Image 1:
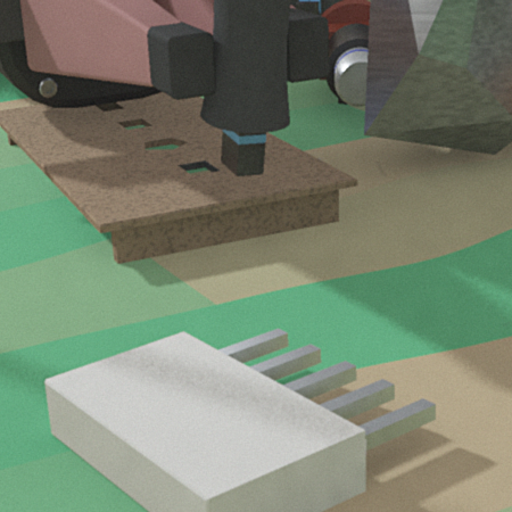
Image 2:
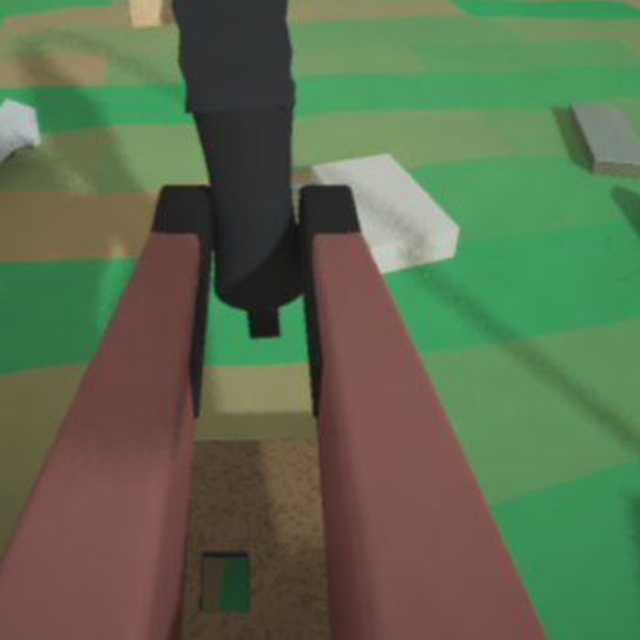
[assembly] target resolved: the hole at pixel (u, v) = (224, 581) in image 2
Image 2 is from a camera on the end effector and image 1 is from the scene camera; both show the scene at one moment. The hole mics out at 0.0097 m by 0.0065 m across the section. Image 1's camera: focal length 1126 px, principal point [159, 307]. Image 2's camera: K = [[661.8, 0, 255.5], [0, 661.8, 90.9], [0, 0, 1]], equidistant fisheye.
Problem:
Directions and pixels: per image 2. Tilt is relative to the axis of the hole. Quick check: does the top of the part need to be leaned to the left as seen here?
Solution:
No.
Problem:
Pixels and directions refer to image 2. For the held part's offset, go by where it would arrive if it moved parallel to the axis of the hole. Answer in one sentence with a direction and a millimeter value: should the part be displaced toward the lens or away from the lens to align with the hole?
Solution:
It should be displaced 43.5 mm toward the lens.
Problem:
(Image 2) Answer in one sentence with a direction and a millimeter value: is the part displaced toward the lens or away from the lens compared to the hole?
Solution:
It is displaced 43.5 mm away from the lens.
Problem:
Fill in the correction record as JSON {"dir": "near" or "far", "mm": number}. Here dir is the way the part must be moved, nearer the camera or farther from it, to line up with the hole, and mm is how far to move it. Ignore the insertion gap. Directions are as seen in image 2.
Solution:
{"dir": "near", "mm": 43.5}
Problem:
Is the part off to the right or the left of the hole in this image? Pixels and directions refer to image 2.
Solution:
The right
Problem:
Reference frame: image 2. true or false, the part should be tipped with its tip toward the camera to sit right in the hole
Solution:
false
